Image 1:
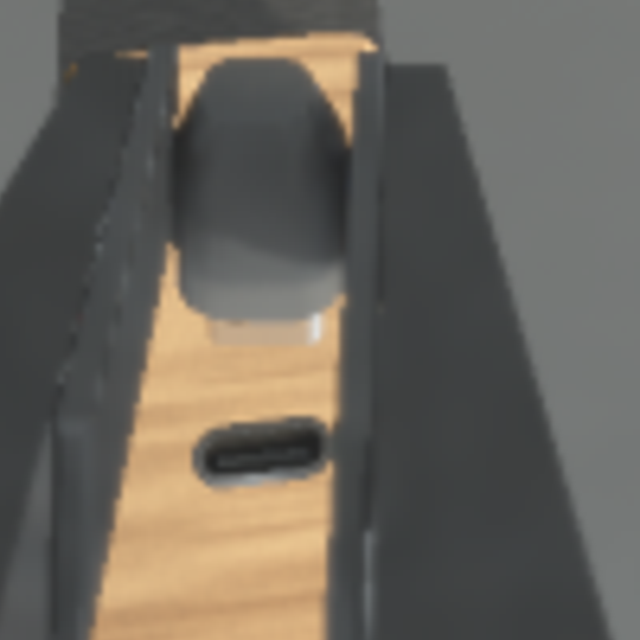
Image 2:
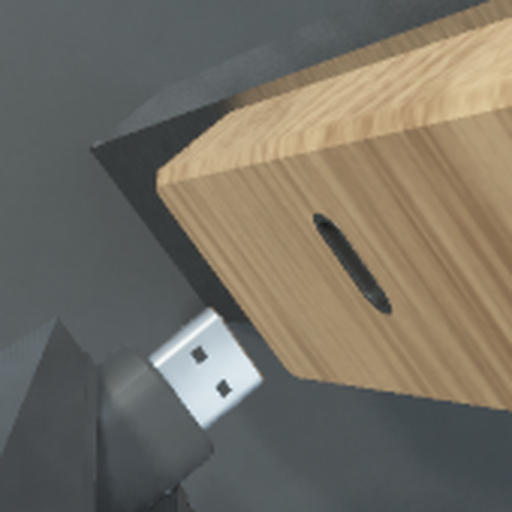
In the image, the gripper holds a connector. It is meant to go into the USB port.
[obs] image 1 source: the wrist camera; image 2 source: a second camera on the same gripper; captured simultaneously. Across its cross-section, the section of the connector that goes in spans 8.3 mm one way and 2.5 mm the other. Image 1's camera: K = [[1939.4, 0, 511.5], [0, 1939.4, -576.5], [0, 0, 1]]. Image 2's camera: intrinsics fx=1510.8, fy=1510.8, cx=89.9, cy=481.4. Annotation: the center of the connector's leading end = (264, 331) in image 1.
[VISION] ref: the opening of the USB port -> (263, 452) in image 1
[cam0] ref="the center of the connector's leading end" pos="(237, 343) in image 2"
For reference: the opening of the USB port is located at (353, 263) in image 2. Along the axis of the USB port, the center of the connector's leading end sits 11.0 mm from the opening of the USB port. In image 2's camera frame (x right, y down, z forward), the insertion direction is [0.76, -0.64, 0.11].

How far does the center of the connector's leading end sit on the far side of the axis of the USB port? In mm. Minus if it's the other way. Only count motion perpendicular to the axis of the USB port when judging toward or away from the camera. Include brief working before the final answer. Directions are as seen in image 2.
Image 2: tip at (237, 343), USB port at (353, 263)
Image 1: tip at (264, 331), USB port at (263, 452)
Let g be the gap along the axis, d the offset away from image 2's camera, and s the offset downward in image 2
s ≈ -1.1 mm
In image 2 it looks 11.3 mm out along the axis: 0.95 g + 0.32 d = 11.3
In image 1 it looks 7.6 mm out along the axis: 0.45 g + 0.86 d - 0.24 s = 7.6
Solving: g = 11.0 mm, d = 2.8 mm
=> 2.8
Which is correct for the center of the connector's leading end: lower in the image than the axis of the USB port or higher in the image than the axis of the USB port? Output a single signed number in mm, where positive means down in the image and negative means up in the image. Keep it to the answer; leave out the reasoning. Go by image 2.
-1.1
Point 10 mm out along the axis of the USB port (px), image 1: (261, 380)
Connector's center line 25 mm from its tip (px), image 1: (257, 98)
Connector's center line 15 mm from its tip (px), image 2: (97, 457)
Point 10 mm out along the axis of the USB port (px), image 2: (261, 340)
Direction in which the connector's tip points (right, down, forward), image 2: [0.77, -0.63, 0.04]
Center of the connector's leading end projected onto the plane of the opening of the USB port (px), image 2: (336, 260)
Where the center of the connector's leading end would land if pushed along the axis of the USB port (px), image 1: (266, 411)
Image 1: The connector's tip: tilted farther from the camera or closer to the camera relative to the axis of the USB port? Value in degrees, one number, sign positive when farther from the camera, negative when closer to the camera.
-4
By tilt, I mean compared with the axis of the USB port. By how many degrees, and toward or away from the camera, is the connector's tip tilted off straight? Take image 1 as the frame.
4 degrees, toward the camera.
